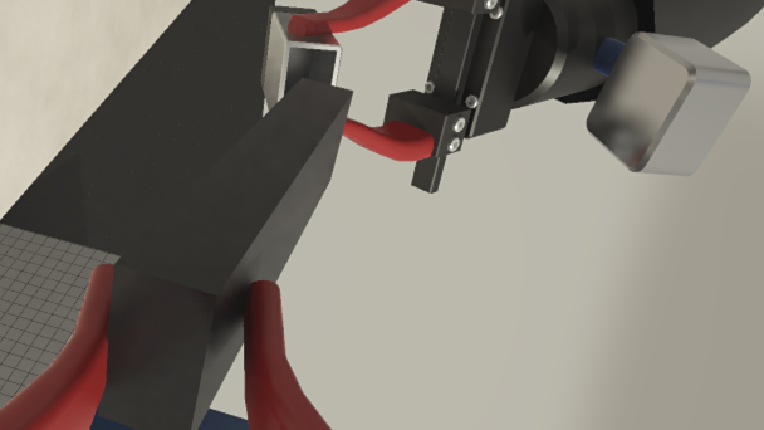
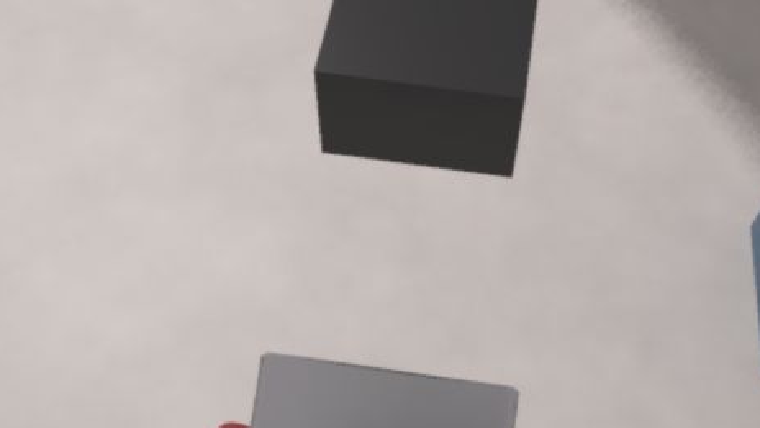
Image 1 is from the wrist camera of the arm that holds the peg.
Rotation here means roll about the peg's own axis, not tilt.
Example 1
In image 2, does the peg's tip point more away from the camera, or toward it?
Toward
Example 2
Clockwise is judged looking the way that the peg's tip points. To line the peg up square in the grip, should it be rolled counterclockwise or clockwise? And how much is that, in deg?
Counterclockwise, 3 degrees
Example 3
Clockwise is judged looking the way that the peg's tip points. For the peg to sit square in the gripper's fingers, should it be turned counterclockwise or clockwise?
Counterclockwise
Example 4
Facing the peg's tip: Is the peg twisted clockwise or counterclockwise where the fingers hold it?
Counterclockwise
